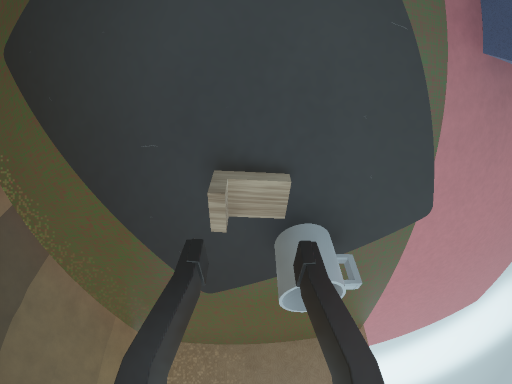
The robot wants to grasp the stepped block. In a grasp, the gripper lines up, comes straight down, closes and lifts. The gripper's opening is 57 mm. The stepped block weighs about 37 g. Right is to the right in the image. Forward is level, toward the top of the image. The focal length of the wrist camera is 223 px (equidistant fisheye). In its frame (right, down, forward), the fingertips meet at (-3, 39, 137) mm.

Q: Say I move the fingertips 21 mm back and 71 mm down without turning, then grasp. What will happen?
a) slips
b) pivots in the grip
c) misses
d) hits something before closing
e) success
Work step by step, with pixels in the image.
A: Open fingertips: (221, 206) and (282, 208)
Their height above the table: 24 mm
Way in: a finger hits the stepped block at (220, 225).
Answer: d
